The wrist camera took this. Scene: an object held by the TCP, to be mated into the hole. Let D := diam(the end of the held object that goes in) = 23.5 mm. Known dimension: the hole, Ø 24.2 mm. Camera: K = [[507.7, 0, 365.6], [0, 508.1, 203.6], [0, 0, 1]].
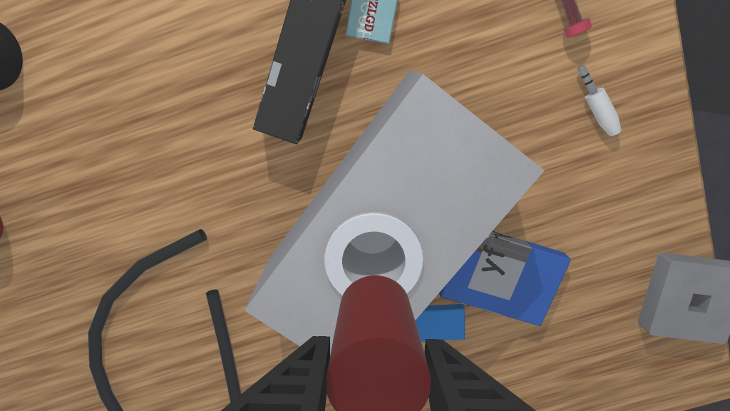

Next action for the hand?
It's lined up and straight, so guide it straight in.
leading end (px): x=375, y=307
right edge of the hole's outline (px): x=405, y=260
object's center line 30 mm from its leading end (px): x=377, y=362
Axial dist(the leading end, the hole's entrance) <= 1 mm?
no
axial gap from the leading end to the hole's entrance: 0.0377 m
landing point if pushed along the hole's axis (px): x=373, y=261
